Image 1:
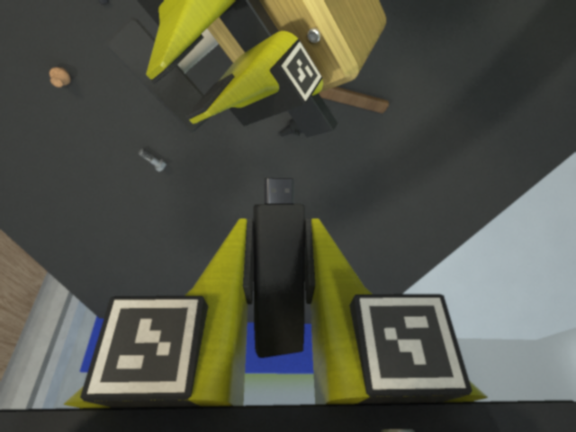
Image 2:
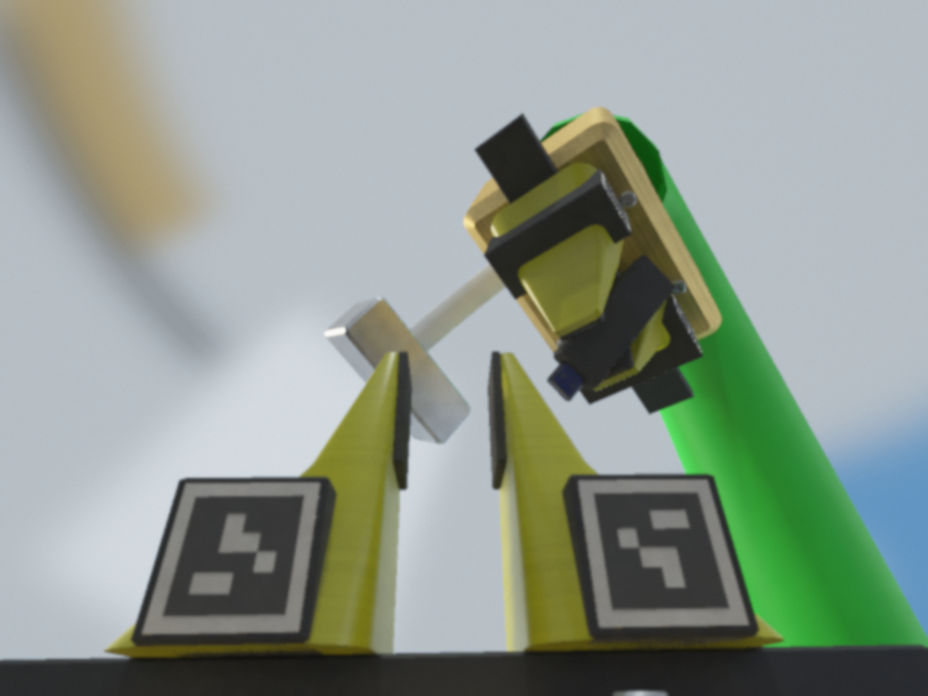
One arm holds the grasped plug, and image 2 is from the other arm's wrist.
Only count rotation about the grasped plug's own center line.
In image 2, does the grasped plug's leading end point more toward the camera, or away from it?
Toward

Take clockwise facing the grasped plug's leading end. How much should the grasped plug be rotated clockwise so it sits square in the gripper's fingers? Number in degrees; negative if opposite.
+16.5
